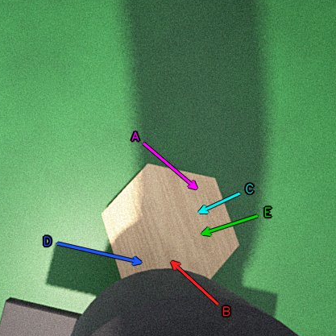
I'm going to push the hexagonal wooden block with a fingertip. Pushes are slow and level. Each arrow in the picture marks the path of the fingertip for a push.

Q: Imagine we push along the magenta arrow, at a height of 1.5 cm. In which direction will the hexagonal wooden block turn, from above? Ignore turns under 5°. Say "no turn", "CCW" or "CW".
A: CW
